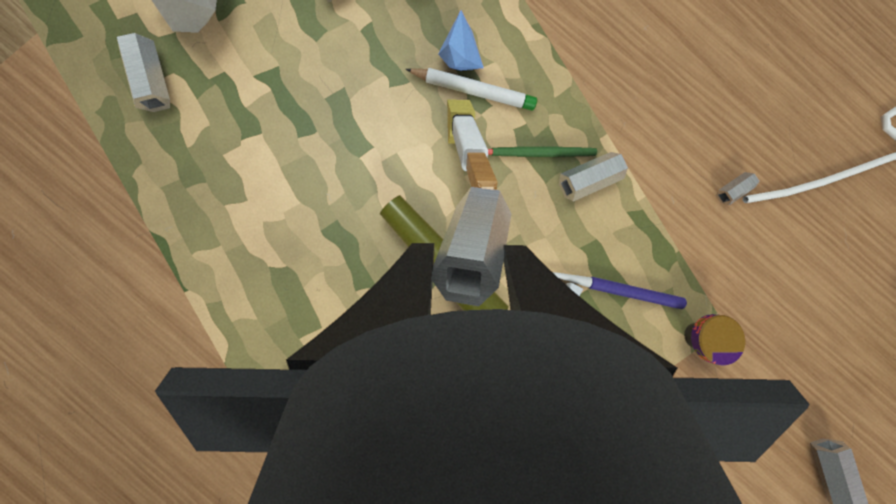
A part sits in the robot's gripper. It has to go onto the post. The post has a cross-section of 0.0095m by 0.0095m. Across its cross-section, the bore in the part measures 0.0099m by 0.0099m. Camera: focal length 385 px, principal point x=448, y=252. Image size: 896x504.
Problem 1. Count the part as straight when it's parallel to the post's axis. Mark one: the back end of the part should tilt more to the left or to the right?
right
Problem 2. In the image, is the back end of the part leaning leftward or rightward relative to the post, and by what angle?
Leftward, 17°
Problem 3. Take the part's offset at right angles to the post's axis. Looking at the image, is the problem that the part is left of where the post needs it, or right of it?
It's left of it.
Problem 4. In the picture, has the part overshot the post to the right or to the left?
It has overshot to the left.
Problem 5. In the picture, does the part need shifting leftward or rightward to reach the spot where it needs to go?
It needs shifting rightward.
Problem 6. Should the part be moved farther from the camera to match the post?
Yes
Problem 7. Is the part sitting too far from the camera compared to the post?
No
